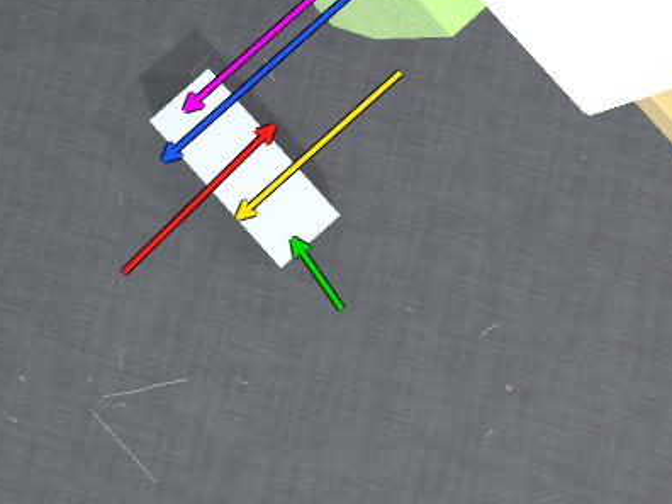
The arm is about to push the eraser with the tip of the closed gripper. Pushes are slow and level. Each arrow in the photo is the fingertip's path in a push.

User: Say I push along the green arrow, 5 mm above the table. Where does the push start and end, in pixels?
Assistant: From (340, 307) to (294, 240)

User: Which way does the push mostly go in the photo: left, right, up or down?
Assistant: up

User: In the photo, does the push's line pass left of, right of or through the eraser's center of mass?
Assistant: Through it

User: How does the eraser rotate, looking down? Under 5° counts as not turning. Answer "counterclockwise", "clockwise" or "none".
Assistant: none
